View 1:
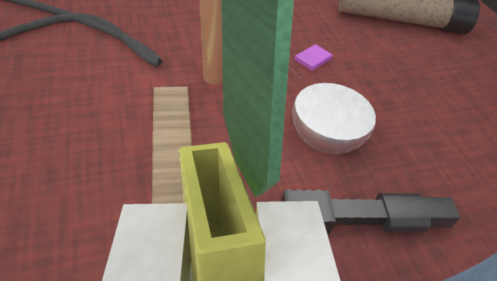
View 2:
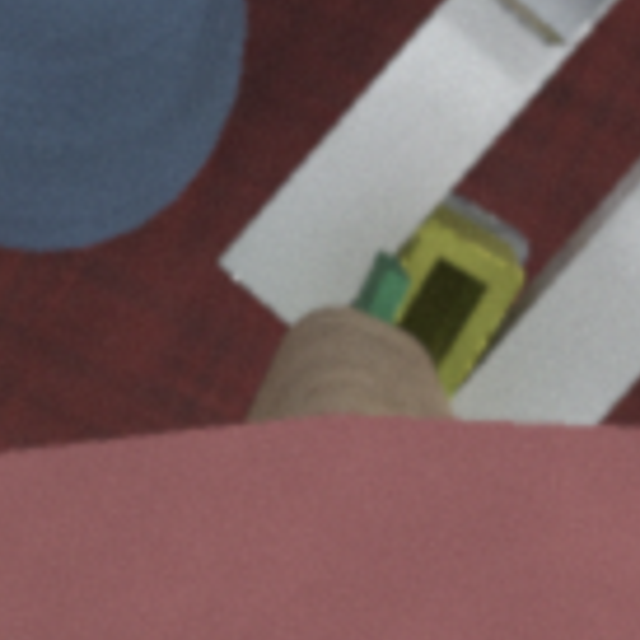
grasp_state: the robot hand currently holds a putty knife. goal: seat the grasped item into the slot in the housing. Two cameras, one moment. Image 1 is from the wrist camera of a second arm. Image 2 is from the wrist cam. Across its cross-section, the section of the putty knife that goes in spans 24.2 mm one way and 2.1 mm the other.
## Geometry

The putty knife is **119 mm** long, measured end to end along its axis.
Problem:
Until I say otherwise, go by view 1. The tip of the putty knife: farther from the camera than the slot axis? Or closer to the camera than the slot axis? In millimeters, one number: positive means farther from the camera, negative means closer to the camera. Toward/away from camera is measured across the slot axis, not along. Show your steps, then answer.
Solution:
Tip at (246, 177), slot at (215, 185)
Gap along the axis ≈ 0.8 mm
Pushed straight in, it lands at (246, 180)
Its miss has a component of 4.1 px farther from the camera
Scale that way ≈ 3.01 px/mm
Offset = 4.1 / 3.01 = 1.4 mm
So: 1.4

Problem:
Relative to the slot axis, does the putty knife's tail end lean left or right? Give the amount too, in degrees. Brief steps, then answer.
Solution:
Tip at (246, 177)
20 mm back along its center line: (249, 82)
If it were straight, that would be at (247, 79)
The difference has a component of 1.3 px right
At about 5.95 px/mm, that's 1.3 / 5.95 = 0.2 mm
Its tail end leans asin(0.2 / 20) = 1° that way, so its tip points left
So: 1° right

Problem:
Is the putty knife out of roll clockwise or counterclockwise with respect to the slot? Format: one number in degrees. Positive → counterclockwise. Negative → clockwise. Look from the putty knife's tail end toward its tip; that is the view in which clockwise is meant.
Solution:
6

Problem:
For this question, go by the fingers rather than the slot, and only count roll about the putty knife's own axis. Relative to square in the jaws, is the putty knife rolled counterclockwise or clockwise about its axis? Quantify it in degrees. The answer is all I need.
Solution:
27° clockwise

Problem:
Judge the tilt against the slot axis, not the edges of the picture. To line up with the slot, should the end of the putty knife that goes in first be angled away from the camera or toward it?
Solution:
toward

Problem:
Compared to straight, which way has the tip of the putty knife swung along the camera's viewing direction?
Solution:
Away from the camera
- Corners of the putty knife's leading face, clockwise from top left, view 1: (234, 161), (239, 160), (260, 195), (254, 196)
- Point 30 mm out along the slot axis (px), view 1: (208, 26)
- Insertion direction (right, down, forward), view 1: [-0.01, 0.88, 0.48]
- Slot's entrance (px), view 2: (390, 391)
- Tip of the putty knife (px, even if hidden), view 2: (334, 361)
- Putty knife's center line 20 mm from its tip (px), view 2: (335, 383)
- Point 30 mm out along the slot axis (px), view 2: (387, 449)
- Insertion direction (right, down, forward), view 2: [0.04, -0.16, 0.99]
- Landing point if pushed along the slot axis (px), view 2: (335, 360)
